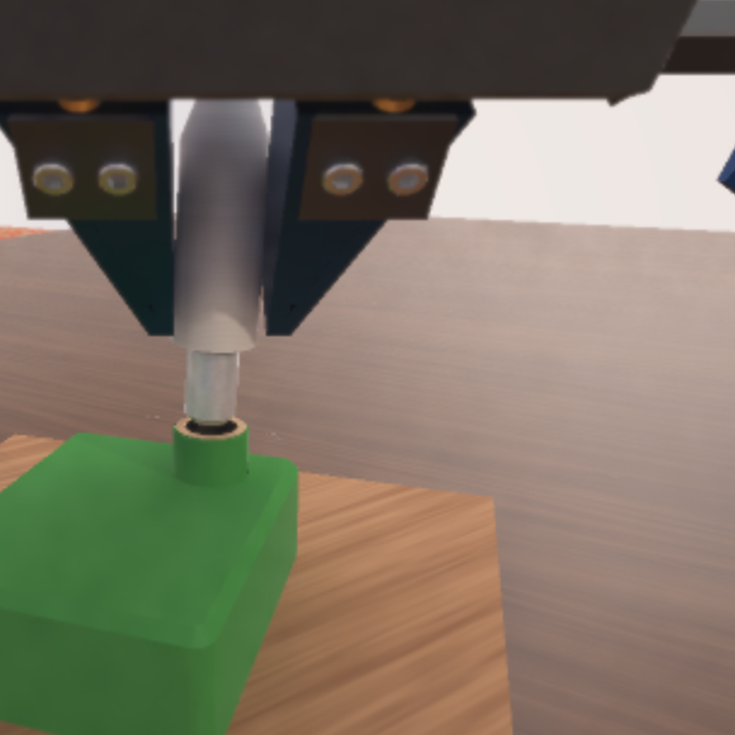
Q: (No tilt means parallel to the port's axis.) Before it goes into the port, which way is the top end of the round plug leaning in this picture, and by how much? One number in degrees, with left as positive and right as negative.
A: -3°
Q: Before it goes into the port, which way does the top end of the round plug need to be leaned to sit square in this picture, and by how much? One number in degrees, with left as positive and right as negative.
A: 3°
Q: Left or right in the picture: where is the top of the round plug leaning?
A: Right
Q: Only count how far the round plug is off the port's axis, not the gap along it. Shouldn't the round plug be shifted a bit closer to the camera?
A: No
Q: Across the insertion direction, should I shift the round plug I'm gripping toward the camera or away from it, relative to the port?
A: I should shift it away from the camera.
